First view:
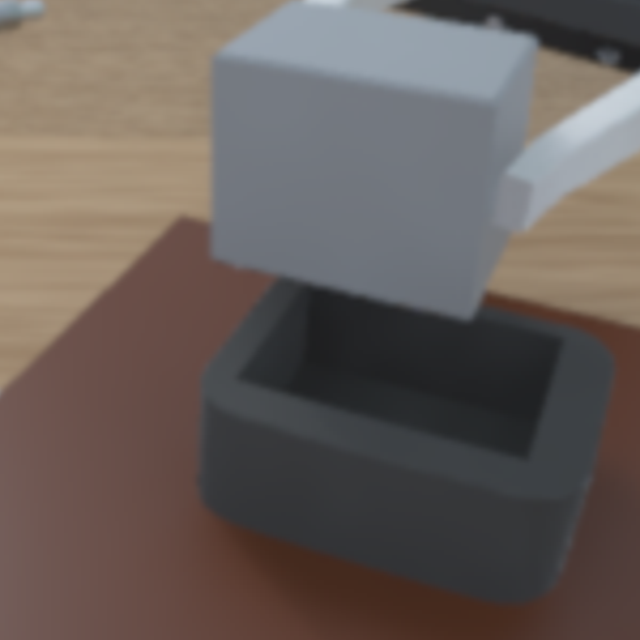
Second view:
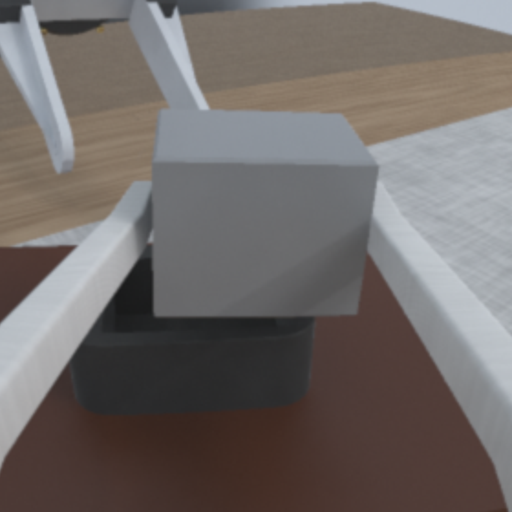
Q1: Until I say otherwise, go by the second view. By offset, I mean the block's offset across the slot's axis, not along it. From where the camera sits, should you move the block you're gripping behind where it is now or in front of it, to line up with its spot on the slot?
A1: Behind

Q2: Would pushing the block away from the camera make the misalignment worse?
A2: No

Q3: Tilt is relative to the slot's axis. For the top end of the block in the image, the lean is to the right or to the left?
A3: right

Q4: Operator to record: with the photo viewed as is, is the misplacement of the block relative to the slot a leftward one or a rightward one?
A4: Rightward

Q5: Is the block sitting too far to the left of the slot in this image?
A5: No

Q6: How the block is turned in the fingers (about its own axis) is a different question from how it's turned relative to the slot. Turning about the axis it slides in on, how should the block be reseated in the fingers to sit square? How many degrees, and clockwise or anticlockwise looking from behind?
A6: 7 degrees clockwise
